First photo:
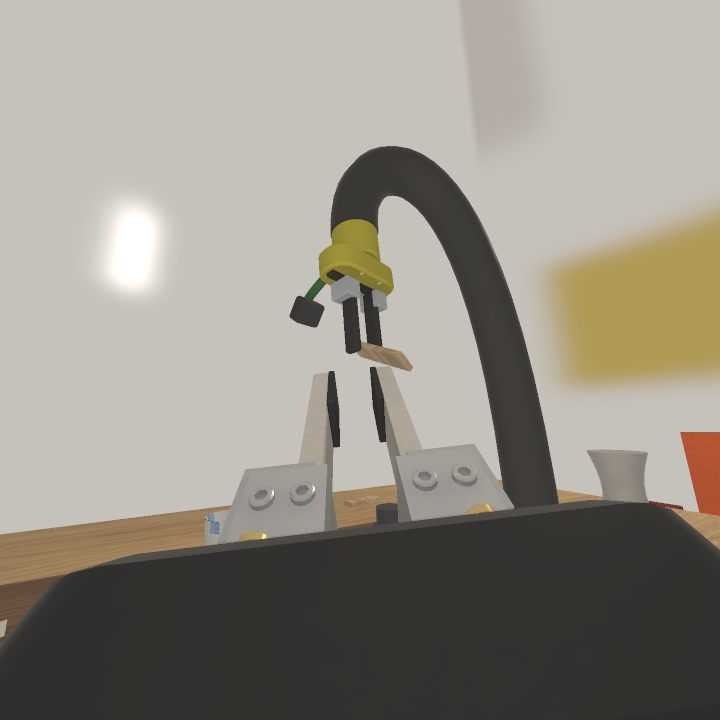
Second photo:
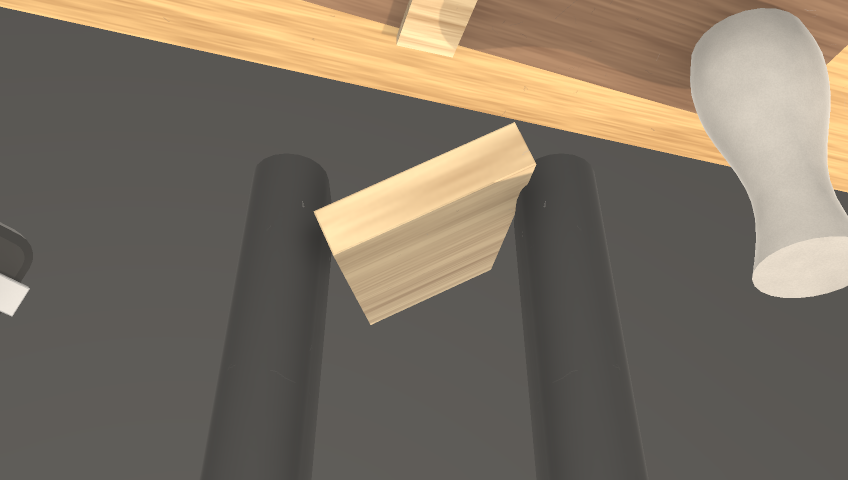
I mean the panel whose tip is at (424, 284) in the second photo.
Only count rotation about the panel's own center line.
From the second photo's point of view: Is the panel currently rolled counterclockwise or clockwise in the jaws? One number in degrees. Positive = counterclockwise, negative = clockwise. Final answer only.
+24.9
